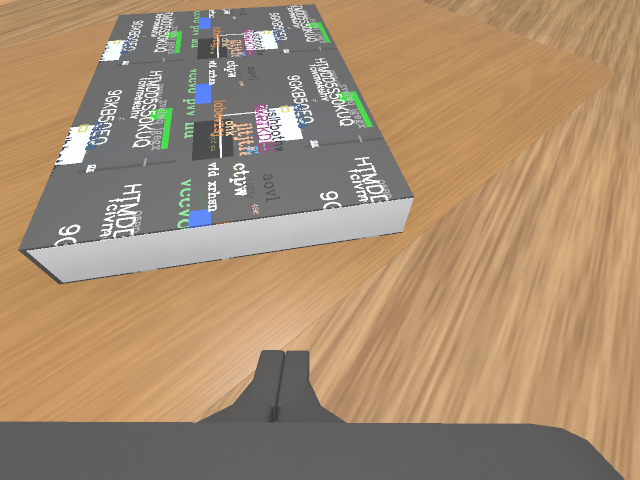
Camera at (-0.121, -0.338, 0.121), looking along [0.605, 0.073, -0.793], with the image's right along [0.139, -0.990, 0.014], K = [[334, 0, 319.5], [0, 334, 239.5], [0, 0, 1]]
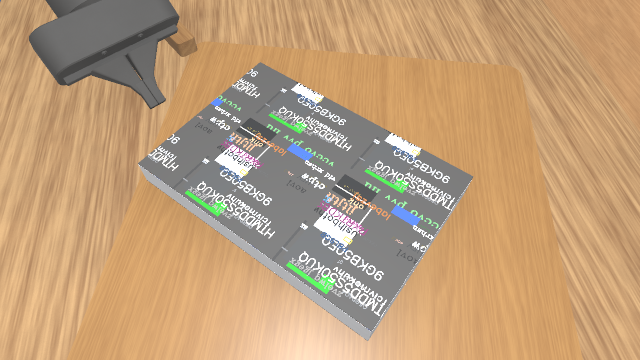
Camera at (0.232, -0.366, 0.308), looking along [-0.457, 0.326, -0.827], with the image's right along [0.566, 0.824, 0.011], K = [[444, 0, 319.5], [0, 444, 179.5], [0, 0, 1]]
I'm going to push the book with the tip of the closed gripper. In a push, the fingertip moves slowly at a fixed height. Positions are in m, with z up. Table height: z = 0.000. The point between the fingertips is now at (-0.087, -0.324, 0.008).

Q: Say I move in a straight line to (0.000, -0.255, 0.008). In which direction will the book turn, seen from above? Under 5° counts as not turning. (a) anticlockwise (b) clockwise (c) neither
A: b
